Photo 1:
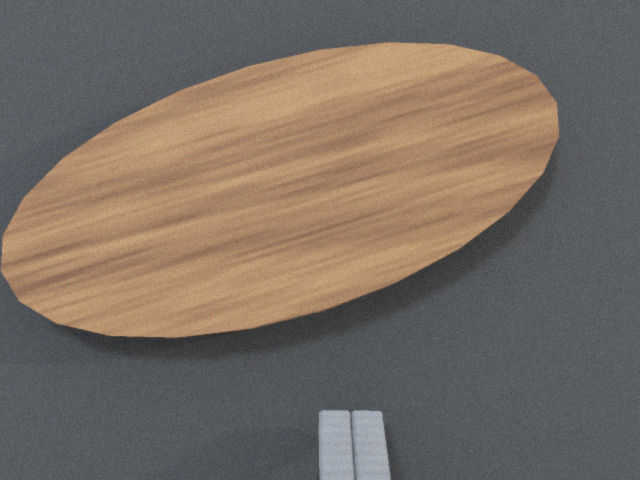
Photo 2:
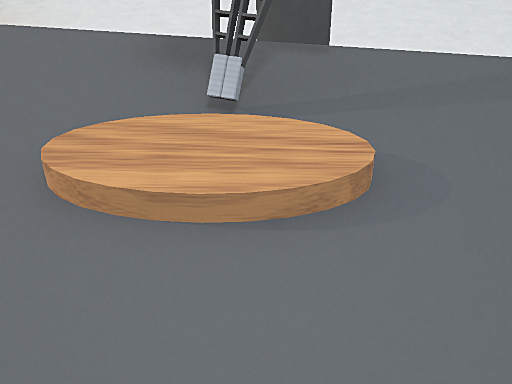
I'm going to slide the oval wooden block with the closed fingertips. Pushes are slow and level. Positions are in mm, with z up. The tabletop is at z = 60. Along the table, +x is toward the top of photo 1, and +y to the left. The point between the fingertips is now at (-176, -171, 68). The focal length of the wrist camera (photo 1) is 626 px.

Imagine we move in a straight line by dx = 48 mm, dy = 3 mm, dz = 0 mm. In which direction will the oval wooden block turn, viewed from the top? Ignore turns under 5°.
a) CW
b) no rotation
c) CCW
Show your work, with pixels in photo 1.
The push goes from (350, 420) to (339, 227).
In photo 1, it goes mostly up.
The center of mass is at (287, 190).
The push's line passes right of the center of mass.
Pushing up, right of the center of mass, turns it counterclockwise.
Answer: c

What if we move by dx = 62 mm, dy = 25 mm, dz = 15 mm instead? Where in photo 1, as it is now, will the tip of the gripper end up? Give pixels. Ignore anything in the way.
(244, 159)

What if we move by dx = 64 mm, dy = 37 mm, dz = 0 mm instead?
(206, 165)

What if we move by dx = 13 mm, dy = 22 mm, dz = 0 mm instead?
(261, 365)
